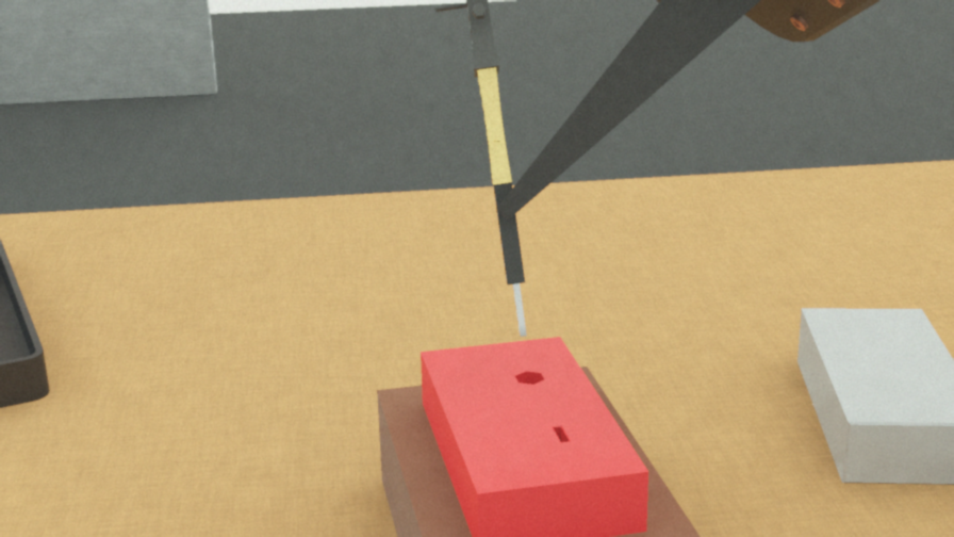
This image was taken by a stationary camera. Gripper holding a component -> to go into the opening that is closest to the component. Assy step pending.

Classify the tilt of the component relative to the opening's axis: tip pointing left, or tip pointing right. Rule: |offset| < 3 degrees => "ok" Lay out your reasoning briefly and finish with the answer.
Tip at (523, 335)
50 mm back along its center line: (495, 132)
If it were straight, that would be at (521, 137)
The difference has a component of 28.0 px left
At about 4.22 px/mm, that's 28.0 / 4.22 = 6.6 mm
Its rear end leans asin(6.6 / 50) = 8° that way, so its tip points right
Final answer: right
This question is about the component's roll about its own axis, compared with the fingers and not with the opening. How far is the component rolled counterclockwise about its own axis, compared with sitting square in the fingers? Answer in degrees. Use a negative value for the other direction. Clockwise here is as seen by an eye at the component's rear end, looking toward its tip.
0
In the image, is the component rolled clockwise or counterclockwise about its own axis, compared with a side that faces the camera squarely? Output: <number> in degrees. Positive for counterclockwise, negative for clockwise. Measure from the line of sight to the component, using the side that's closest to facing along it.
1
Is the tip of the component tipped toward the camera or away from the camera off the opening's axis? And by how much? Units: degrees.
20 degrees toward
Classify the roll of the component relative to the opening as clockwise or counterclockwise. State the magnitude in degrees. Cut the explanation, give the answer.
11 degrees clockwise
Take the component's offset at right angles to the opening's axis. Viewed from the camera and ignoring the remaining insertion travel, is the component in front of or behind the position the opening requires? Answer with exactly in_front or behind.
in_front
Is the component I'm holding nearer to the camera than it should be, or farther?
It's nearer than it should be.
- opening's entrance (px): (561, 433)
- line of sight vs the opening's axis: 61 degrees
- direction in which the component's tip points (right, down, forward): [0.14, 0.99, 0.02]
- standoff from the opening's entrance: 28.7 mm
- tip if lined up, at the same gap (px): (561, 330)
